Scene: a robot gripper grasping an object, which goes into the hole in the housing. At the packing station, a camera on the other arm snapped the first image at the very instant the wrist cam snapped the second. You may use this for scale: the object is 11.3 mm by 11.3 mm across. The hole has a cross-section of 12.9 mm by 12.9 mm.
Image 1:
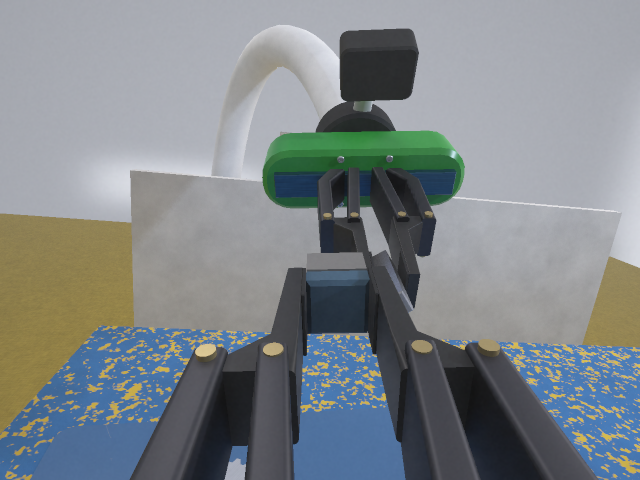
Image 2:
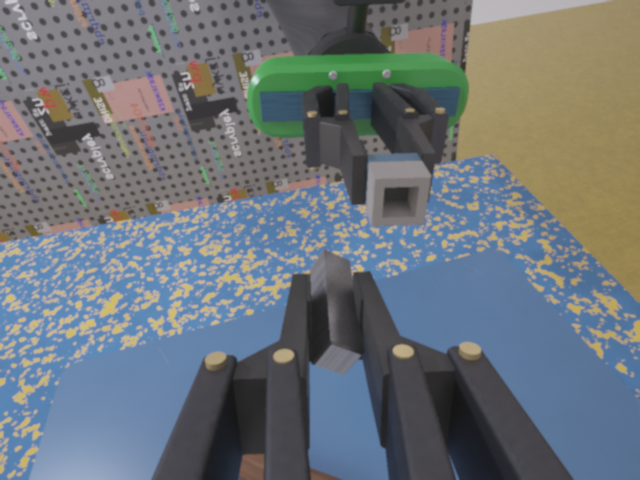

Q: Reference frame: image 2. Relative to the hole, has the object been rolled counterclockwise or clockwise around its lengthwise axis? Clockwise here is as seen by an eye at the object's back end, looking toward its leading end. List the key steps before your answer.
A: Across its leading end, its midline runs from (318, 259) to (340, 268)
Matched to the hole, that would run from (316, 264) to (342, 263)
So it's rolled about 30° clockwise
Answer: Clockwise
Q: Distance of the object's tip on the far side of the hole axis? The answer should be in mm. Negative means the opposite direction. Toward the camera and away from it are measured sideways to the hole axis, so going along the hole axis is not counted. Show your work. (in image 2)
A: Image 2: leading end at (329, 264), hole at (400, 202)
Image 1: leading end at (396, 306), hole at (334, 276)
Let g be the gap along the axis, d the offset away from image 2's camera, and s the offset to the right in image 2
s ≈ -31.4 mm
In image 2 it looks 11.0 mm out along the axis: 0.52 g + 0.84 d + 0.17 s = 11.0
In image 1 it looks -15.4 mm out along the axis: 0.46 g - 0.84 d + 0.28 s = -15.4
Solving: g = 9.9 mm, d = 13.3 mm
Answer: 13.3
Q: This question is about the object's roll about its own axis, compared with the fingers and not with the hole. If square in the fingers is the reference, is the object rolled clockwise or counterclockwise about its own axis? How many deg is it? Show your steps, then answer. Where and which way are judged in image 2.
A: Across its leading end, its midline runs from (318, 259) to (340, 268)
Square in the fingers, that would run from (316, 264) to (342, 263)
So it's rolled about 30° clockwise
Answer: Clockwise, 30 deg
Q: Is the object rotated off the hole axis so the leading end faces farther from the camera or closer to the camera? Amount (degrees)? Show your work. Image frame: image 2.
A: If it were straight, the object would be seen about 37° from end-on
It's seen about 37° from end-on
Its back end leans 37 - 37 = 0°
Answer: 0 deg
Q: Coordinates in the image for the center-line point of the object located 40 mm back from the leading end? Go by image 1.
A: (382, 266)
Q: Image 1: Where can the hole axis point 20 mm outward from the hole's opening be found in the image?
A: (332, 255)
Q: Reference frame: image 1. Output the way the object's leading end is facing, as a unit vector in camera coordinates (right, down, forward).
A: [0.01, 0.37, -0.93]
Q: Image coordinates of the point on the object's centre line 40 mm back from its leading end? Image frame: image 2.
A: (336, 345)
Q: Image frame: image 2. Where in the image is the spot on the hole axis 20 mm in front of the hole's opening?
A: (412, 231)
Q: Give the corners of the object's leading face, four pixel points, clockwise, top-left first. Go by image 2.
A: (324, 249), (347, 259), (333, 277), (311, 268)
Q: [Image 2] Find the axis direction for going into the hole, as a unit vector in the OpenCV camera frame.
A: [-0.03, -0.56, 0.83]
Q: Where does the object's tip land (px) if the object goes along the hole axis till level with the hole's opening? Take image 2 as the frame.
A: (328, 249)
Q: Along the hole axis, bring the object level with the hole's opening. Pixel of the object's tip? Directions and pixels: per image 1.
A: (401, 319)
